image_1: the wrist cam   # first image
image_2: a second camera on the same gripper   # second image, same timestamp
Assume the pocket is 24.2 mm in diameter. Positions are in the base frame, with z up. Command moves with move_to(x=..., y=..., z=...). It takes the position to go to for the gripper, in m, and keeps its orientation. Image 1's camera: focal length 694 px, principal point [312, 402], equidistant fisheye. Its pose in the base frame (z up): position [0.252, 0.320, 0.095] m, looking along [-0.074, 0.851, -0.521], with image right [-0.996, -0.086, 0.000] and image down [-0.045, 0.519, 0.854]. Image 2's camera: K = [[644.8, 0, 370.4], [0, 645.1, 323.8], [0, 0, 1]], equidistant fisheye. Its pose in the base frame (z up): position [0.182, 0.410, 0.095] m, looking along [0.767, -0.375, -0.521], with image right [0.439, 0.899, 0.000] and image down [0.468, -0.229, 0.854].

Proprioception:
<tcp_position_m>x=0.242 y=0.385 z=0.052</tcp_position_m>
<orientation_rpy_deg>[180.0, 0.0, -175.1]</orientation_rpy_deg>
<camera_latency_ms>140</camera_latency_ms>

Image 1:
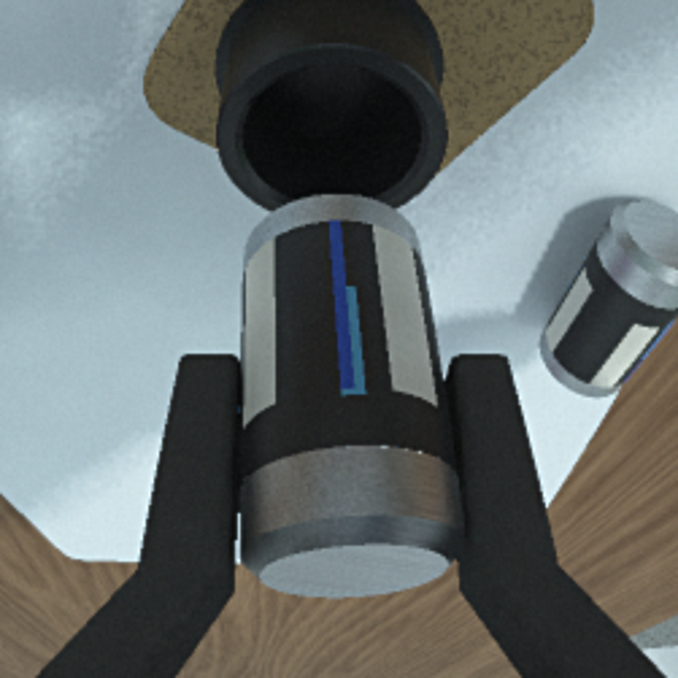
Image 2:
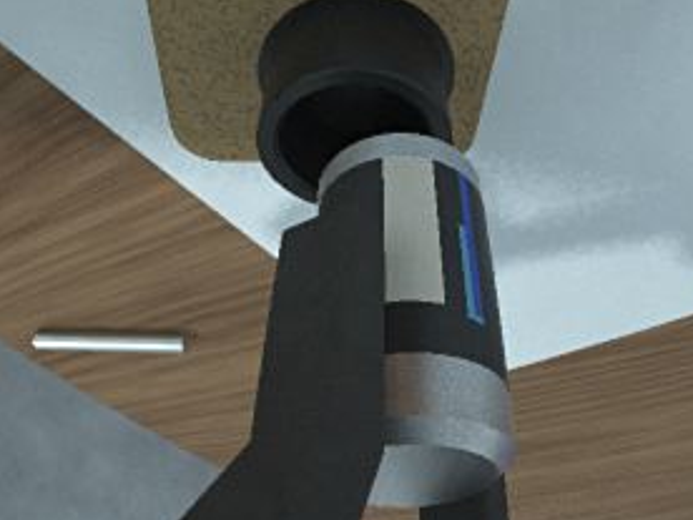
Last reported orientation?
[180.0, 0.0, -175.1]
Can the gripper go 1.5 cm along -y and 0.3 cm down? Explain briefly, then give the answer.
Now at x=0.242 y=0.385 z=0.052
Move by x=0.000 y=-0.015 z=-0.003
x: 0.242 + 0.000 = 0.242
y: 0.385 - 0.015 = 0.370
z: 0.052 - 0.003 = 0.049
So: move_to(x=0.242, y=0.370, z=0.049)
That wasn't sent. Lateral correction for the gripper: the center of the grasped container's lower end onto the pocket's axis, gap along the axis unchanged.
move_to(x=0.242, y=0.377, z=0.052)
